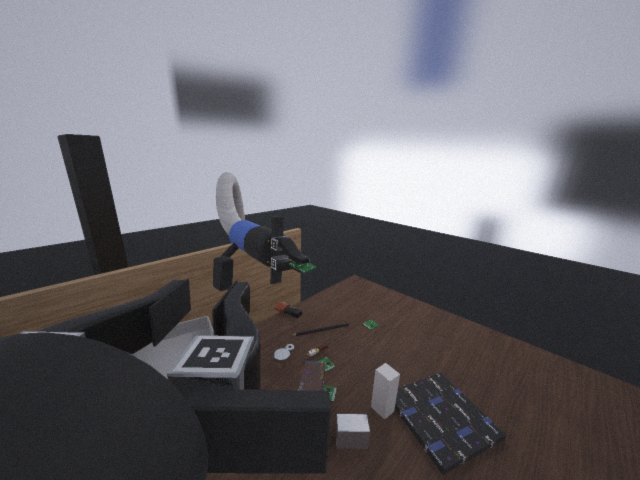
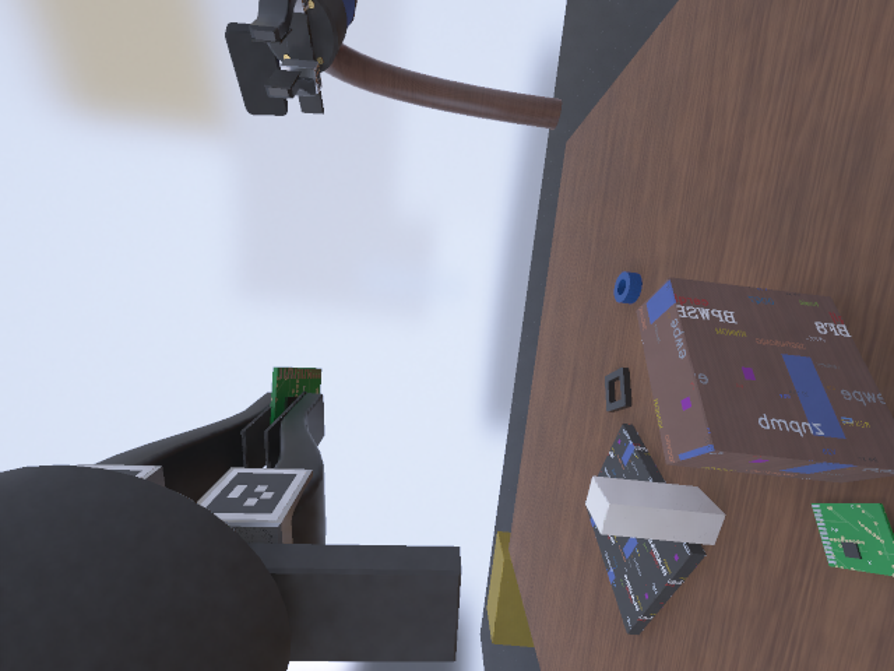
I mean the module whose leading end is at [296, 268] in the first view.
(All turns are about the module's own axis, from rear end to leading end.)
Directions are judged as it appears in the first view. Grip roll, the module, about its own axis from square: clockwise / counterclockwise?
clockwise
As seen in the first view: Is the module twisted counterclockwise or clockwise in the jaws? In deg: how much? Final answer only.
clockwise, 13 deg
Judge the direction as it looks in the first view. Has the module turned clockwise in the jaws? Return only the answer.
yes
